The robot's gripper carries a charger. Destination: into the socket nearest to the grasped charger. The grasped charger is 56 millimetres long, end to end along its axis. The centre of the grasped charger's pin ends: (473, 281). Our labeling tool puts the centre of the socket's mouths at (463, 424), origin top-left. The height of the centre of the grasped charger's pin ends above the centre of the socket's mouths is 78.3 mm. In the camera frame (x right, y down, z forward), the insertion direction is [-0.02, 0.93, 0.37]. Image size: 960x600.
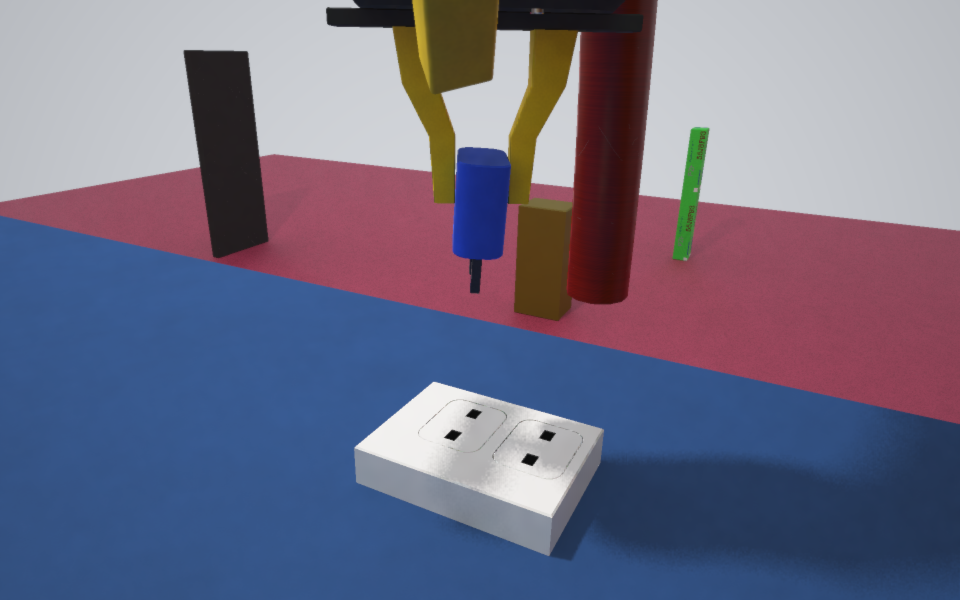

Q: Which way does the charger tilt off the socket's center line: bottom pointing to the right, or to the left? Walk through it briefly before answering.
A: Bottom at (473, 281)
50 mm back along its center line: (482, 170)
If it were straight, that would be at (476, 169)
The difference has a component of 6.1 px to the right
At about 2.4 px/mm, that's 6.1 / 2.4 = 2.5 mm
Its upper end leans asin(2.5 / 50) = 3° that way, so its bottom points to the left
Answer: left
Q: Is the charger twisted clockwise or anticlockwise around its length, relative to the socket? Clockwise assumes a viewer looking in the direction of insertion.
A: anticlockwise
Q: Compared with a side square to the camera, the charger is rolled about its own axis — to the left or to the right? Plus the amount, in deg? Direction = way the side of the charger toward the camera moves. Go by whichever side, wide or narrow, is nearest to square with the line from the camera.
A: right, 3°
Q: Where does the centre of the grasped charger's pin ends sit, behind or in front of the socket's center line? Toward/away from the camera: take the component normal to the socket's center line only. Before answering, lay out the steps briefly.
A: Bottom at (473, 281), socket at (463, 424)
Gap along the axis ≈ 78.3 mm
Pushed straight in, it lands at (471, 430)
Its miss has a component of 6.5 px toward the viewer
Scale that way ≈ 1.12 px/mm
Offset = 6.5 / 1.12 = 5.8 mm
Answer: in front
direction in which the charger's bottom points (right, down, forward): [-0.07, 0.91, 0.40]
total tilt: 3°
